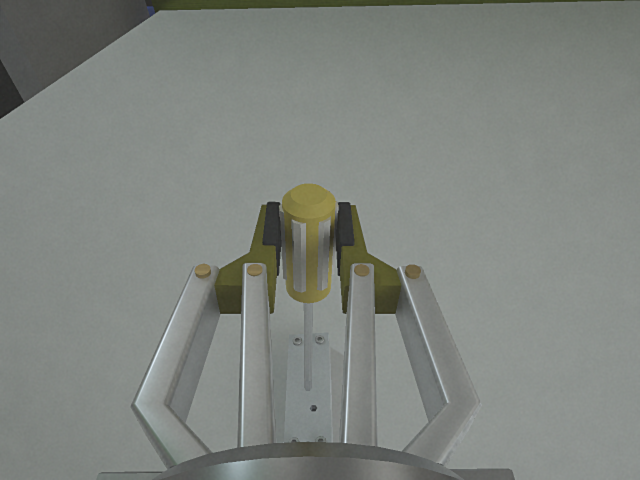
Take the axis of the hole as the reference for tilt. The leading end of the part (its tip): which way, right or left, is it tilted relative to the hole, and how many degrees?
Left, 5.9°
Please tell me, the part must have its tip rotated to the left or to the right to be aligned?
To the right.
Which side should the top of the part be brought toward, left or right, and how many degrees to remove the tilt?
Left, 5.9°
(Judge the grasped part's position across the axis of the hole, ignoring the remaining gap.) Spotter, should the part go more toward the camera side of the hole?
Yes
